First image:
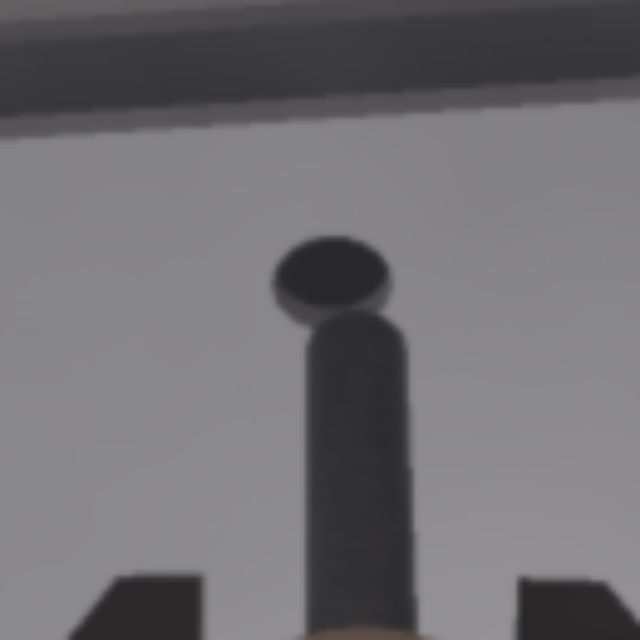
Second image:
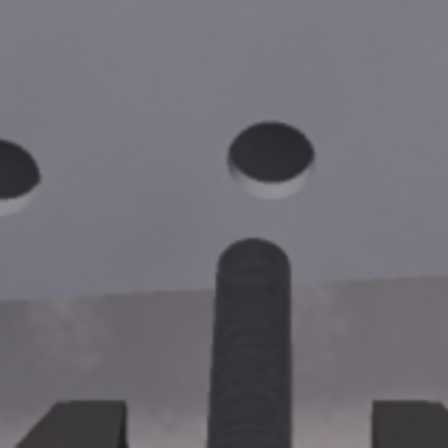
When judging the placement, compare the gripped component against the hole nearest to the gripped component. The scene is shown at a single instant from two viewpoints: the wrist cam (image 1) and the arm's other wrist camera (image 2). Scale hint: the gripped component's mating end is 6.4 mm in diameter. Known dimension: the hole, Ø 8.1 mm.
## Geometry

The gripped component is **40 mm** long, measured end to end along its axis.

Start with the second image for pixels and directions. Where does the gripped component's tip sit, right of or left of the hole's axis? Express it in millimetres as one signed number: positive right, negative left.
-1.1

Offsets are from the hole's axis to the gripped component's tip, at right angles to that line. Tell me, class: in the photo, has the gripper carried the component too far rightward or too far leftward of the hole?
It has carried it too far leftward.

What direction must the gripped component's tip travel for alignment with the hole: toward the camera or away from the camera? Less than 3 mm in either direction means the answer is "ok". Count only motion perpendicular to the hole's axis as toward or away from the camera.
Toward

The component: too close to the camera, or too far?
Too far
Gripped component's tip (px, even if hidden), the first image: [356, 343]
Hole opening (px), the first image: [332, 284]
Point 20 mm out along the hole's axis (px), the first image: [338, 485]
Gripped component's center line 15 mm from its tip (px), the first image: [359, 502]
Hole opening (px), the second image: [271, 160]
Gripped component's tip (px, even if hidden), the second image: [253, 264]
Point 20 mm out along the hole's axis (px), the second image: [266, 295]
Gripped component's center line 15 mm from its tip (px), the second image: [251, 381]
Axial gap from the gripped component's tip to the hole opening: 10.7 mm
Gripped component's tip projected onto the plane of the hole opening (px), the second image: [257, 194]
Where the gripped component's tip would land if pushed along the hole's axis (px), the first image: [352, 240]
